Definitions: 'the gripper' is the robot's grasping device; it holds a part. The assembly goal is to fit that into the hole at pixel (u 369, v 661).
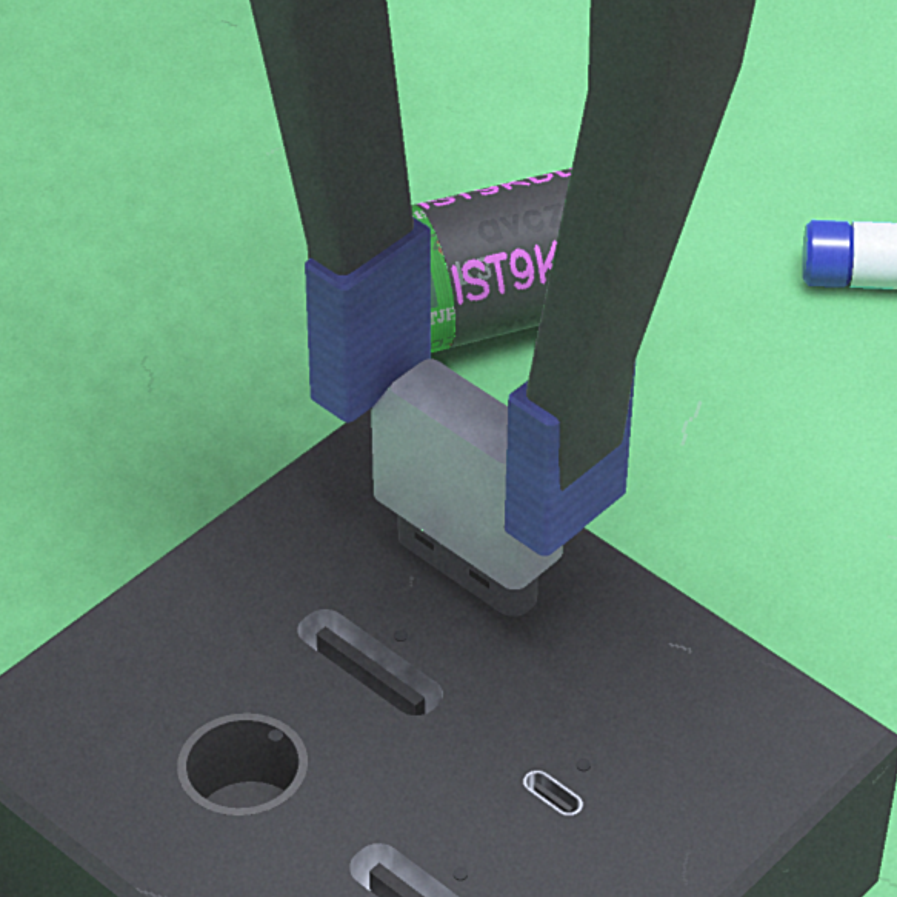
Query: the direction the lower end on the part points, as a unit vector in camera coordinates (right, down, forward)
[-0.05, 0.69, 0.72]
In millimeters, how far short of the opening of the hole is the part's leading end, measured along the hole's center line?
2.6 mm
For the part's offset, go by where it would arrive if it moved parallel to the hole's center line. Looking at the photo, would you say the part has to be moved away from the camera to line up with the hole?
No
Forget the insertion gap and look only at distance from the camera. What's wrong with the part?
Too far from the camera.
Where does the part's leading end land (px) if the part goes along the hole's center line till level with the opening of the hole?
(467, 579)
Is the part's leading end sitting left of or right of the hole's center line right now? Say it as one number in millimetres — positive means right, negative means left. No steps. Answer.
14.3
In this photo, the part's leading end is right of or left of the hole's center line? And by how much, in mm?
right, 14.3 mm
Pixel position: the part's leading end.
(467, 567)
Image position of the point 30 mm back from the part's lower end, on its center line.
(467, 423)
